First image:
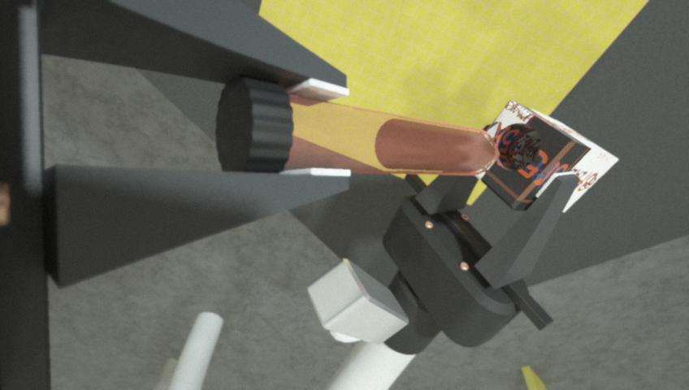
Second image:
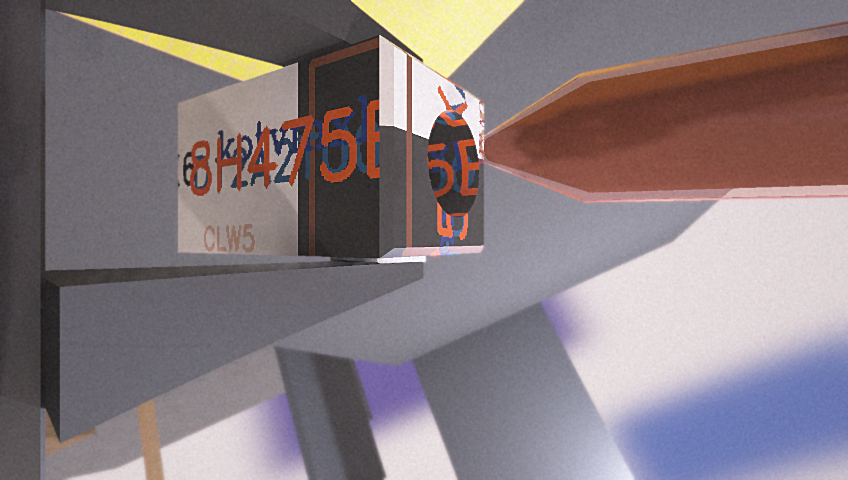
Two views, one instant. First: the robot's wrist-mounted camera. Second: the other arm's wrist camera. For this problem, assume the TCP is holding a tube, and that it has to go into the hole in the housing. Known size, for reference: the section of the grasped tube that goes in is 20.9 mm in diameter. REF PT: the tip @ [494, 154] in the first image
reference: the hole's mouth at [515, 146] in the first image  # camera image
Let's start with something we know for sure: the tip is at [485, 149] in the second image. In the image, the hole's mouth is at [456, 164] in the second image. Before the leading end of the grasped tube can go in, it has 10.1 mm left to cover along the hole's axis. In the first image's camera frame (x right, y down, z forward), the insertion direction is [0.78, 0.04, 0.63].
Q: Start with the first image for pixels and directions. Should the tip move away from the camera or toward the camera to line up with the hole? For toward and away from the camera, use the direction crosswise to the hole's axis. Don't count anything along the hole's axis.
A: toward

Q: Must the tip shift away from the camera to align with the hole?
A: no

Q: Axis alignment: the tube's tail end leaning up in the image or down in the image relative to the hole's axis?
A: down

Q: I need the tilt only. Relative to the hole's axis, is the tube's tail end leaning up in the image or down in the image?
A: down

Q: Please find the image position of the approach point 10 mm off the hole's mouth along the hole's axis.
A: [505, 144]

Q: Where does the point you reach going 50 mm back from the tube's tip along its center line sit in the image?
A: [428, 147]

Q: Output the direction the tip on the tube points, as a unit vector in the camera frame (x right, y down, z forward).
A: [0.78, -0.02, 0.62]

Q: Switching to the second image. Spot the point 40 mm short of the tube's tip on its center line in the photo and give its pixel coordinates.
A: [748, 122]

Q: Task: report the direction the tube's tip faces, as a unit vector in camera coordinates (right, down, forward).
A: [-0.81, -0.03, 0.59]

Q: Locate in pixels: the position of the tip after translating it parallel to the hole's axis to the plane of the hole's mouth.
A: [440, 155]

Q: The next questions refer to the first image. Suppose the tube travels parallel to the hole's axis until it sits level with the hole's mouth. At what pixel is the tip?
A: [504, 156]

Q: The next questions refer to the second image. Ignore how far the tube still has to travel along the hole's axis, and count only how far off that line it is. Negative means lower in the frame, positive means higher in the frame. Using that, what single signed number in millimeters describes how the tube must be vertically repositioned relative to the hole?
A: -2 mm
